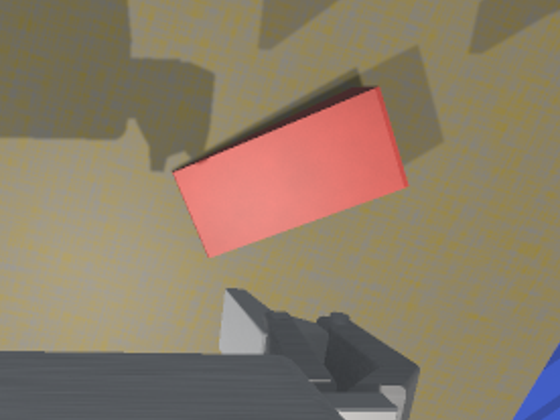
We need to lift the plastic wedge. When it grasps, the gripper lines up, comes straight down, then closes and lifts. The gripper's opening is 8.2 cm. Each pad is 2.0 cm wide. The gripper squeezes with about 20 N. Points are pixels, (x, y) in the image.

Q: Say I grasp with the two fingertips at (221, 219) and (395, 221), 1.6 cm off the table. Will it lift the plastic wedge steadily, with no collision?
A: No.
